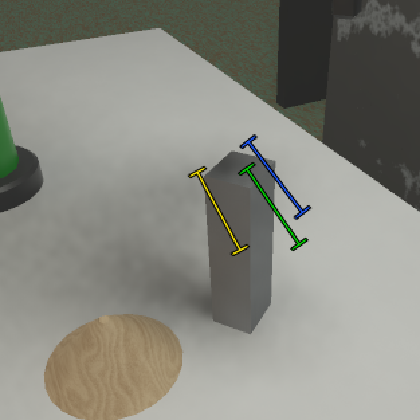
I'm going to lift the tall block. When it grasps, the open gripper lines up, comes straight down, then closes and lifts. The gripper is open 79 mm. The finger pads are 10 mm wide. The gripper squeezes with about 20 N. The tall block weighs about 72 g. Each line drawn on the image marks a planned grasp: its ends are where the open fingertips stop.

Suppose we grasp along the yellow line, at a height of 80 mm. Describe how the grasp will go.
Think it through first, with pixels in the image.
Open fingertips: [197, 172] and [240, 250]
Way in: clear.
The fingers overlap it by 23 mm from their tips.
They only catch its edge, so the first finger pushes it aside.
Answer: A finger catches its edge, and pushes it aside.
